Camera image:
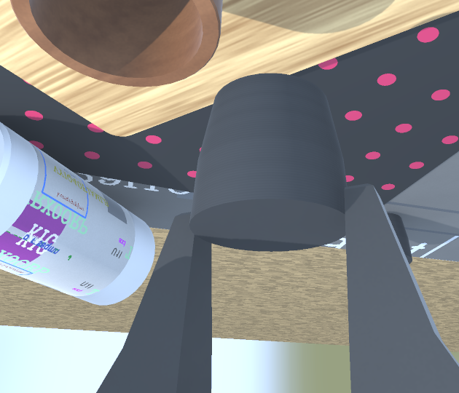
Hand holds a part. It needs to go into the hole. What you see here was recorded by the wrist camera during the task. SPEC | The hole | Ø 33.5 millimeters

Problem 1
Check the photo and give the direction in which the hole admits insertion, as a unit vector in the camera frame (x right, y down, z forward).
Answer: [0.00, -0.90, 0.44]
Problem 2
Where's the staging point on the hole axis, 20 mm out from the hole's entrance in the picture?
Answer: (104, 104)
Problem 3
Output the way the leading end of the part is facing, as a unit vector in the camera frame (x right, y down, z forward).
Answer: [0.00, -0.92, 0.38]
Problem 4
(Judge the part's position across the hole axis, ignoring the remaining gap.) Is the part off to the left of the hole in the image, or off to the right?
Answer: It's off to the right.
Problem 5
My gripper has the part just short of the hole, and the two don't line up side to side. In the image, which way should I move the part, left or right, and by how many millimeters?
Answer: Left, 34 mm
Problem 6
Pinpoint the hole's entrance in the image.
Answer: (119, 23)
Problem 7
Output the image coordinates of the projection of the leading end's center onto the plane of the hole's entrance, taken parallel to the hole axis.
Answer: (270, 97)
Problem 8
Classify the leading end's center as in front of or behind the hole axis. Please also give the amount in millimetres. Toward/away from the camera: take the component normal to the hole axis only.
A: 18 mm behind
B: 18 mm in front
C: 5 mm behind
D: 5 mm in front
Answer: A
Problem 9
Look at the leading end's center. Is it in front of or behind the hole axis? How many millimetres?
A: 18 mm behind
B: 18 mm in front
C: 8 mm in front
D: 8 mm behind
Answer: A
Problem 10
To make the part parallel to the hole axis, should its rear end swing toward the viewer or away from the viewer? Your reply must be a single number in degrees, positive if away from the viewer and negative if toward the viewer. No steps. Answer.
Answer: -4
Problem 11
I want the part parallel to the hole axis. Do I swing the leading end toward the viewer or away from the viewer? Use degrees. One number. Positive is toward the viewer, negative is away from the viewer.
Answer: -4
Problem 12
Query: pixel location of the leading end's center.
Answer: (270, 107)
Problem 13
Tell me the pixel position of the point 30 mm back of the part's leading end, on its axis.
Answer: (270, 224)
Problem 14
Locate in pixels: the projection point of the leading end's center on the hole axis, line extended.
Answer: (117, 34)
